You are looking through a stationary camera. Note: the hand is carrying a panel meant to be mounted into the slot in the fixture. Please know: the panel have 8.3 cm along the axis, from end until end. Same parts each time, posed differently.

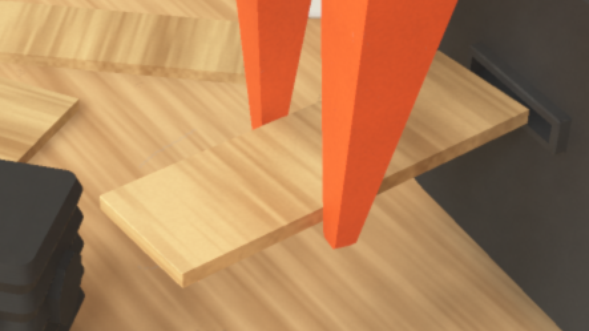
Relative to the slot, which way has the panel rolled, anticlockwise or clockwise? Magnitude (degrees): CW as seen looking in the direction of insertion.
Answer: 0 degrees
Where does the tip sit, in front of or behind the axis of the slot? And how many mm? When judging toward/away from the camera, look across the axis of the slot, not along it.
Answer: Behind, 4.0 mm

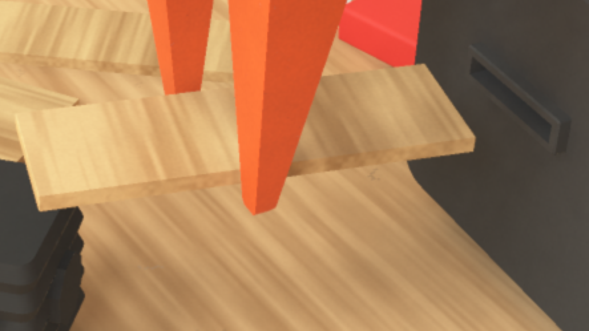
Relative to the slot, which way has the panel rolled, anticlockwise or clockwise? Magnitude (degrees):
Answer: 0 degrees
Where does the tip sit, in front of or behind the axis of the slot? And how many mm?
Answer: In front, 2.7 mm

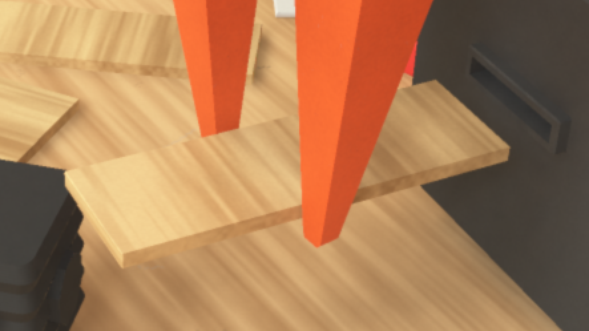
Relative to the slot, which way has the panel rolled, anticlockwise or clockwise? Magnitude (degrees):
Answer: 0 degrees
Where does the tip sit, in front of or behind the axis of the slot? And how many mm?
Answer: Behind, 5.4 mm

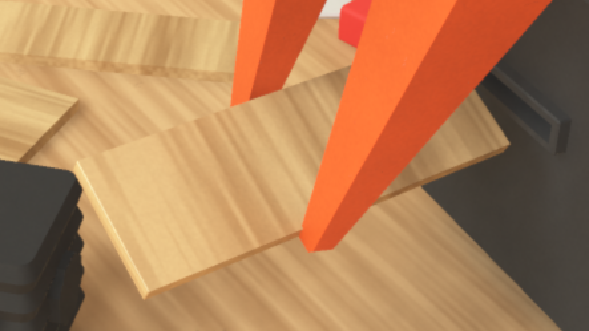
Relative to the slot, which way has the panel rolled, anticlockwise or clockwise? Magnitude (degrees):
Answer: Clockwise, 28 degrees
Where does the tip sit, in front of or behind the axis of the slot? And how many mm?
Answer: In front, 2.2 mm

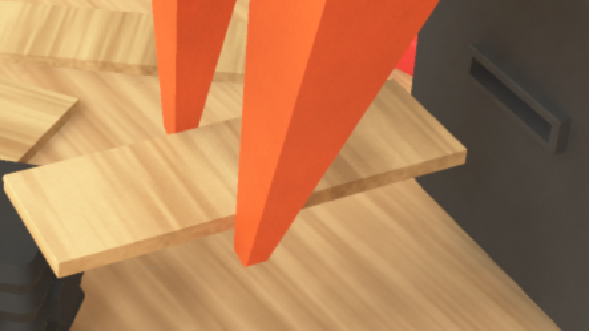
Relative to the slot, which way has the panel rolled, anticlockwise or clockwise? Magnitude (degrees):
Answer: Clockwise, 1 degree
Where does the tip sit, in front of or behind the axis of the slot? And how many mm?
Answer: Behind, 0.1 mm

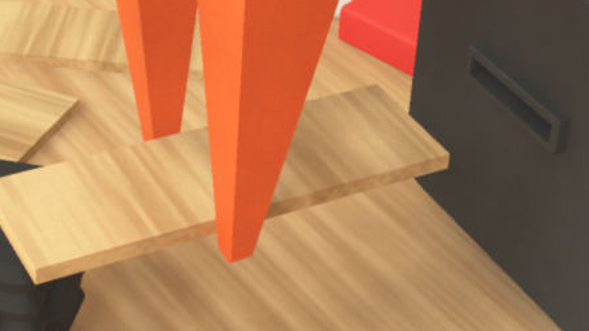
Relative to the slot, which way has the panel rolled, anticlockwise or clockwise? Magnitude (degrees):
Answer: 0 degrees
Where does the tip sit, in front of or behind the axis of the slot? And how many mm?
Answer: 0.0 mm
